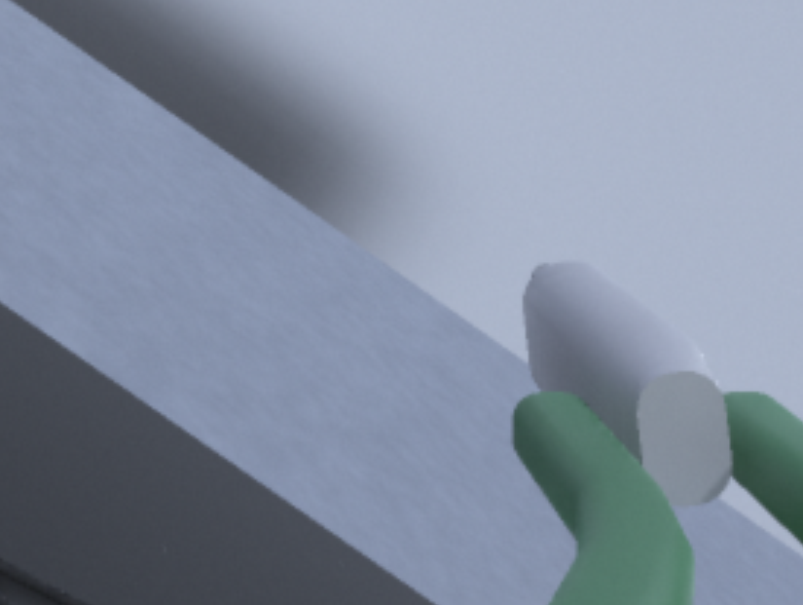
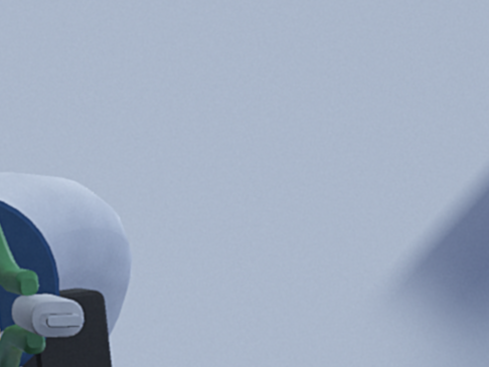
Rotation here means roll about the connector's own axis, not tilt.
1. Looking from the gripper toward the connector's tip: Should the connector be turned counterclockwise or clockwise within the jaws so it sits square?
clockwise
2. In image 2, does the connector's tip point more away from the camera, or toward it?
toward
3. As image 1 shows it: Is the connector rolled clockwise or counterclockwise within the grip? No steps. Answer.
counterclockwise
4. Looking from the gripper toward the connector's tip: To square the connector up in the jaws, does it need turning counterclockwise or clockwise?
clockwise
